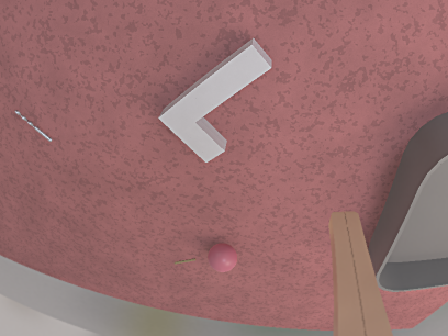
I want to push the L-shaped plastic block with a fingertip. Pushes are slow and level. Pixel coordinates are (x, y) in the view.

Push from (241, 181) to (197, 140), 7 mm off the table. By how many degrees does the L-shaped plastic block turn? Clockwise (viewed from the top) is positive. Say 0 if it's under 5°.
14
